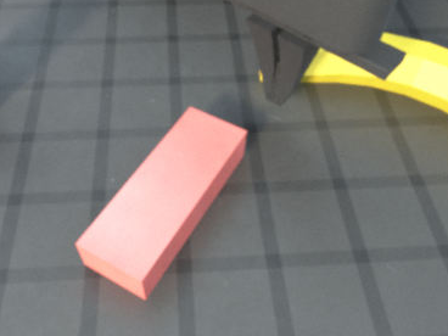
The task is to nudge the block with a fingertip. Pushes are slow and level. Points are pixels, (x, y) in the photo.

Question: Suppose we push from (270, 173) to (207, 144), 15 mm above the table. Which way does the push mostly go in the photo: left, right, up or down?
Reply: left

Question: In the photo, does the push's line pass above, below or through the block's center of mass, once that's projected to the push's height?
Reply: Above it

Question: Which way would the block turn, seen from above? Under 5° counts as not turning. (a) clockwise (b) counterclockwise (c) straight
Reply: b
